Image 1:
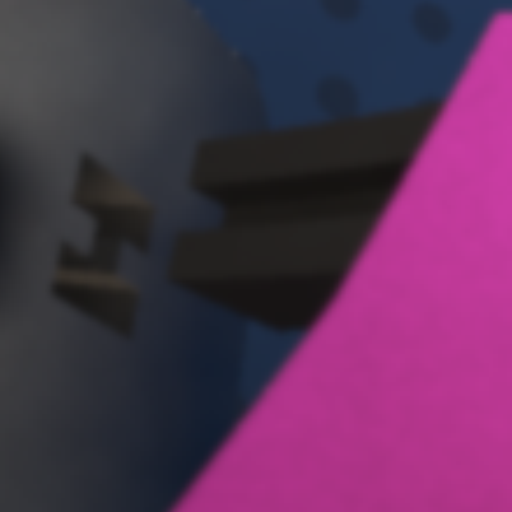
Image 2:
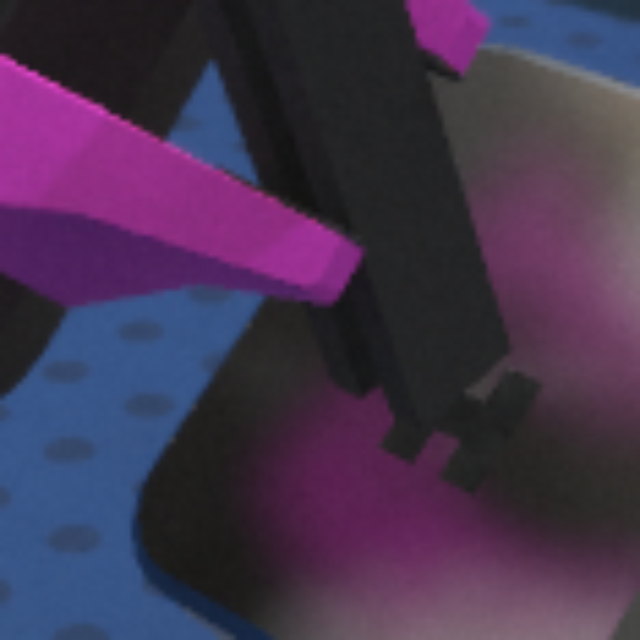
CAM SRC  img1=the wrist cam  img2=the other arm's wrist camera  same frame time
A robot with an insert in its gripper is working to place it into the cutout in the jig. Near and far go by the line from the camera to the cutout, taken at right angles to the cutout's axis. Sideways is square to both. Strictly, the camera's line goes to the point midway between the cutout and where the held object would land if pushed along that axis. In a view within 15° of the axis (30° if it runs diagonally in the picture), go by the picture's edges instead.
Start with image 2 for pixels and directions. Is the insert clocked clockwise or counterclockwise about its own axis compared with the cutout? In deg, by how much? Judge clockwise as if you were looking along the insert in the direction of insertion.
Clockwise, 2 degrees
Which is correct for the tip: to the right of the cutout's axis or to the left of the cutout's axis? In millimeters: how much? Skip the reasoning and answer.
Right, 1 mm
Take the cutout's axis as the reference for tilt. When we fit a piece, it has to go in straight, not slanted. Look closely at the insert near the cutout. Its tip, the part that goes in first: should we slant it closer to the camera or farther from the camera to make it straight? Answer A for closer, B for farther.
B
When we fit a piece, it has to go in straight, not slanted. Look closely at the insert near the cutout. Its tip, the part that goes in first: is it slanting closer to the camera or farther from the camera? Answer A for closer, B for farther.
A
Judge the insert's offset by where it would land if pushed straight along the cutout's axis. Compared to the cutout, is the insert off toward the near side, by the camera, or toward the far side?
Toward the near side, 2 mm.
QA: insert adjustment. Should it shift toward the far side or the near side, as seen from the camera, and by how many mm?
Far side, 2 mm
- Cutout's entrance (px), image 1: (106, 248)
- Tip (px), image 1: (237, 238)
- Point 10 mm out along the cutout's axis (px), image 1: (209, 257)
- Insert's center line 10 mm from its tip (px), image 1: (327, 230)
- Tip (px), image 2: (421, 367)
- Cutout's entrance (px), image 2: (460, 415)
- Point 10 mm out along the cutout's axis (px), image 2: (417, 371)
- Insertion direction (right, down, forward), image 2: [0.45, 0.51, 0.73]
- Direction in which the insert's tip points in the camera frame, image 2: [0.26, 0.76, 0.60]
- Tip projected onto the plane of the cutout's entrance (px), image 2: (473, 422)
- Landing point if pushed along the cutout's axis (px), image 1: (110, 228)
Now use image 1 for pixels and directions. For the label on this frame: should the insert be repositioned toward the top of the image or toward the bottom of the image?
Bottom
